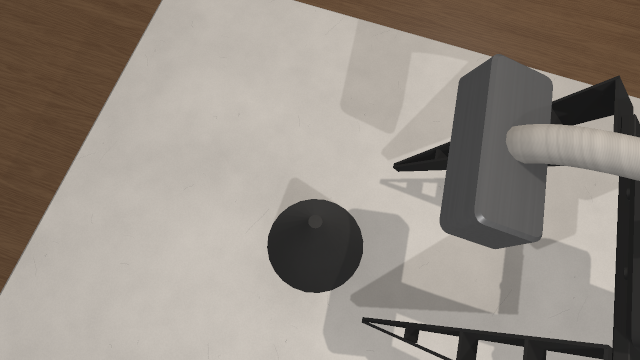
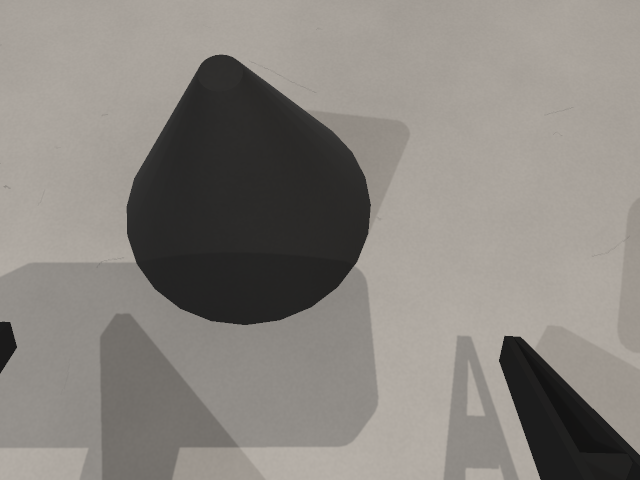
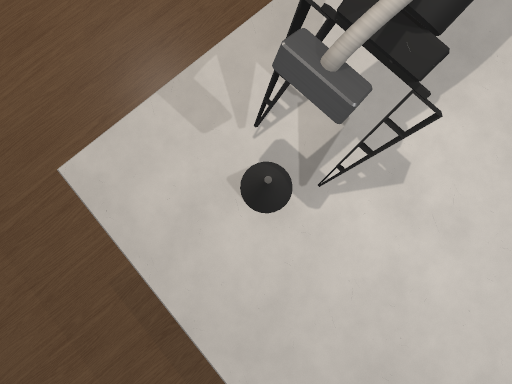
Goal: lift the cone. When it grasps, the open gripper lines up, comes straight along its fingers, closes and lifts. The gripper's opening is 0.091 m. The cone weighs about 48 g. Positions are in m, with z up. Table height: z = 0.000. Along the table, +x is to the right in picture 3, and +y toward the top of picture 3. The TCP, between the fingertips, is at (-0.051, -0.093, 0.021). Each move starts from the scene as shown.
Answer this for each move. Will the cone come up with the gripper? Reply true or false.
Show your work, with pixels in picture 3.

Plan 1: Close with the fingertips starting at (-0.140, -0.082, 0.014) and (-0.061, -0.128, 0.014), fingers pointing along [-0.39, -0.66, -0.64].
Open fingertips: (206, 146) and (277, 188)
Their height above the table: 0.014 m
Way in: a finger hits the cone at (282, 179).
Answer: false

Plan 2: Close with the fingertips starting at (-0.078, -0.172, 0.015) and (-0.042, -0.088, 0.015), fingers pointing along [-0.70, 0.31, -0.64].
Open fingertips: (262, 228) and (294, 152)
Their height above the table: 0.015 m
Way in: clear.
The fingers overlap it by 0.008 m from their tips.
They meet a corner or a slope.
That's too steep for friction to hold.
Answer: false
